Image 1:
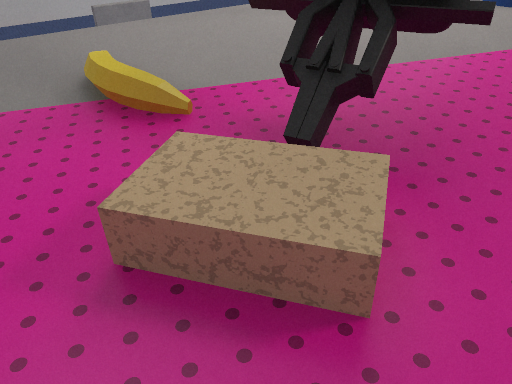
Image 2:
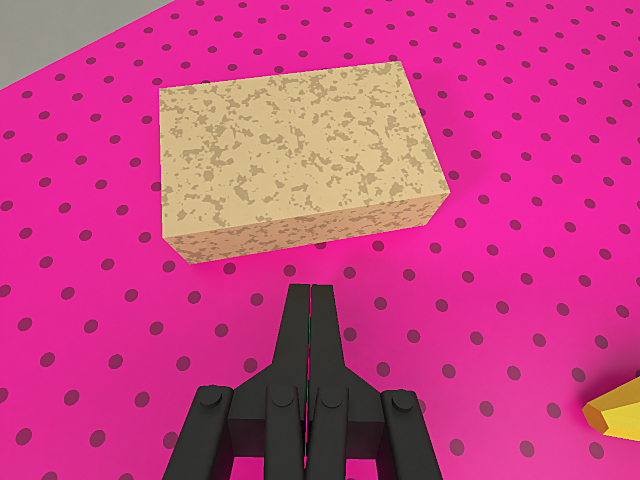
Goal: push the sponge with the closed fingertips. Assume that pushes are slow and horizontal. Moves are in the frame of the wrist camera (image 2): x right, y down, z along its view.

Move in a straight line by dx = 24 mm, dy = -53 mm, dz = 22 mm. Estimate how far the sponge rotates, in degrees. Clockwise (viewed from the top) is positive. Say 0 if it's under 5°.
-30
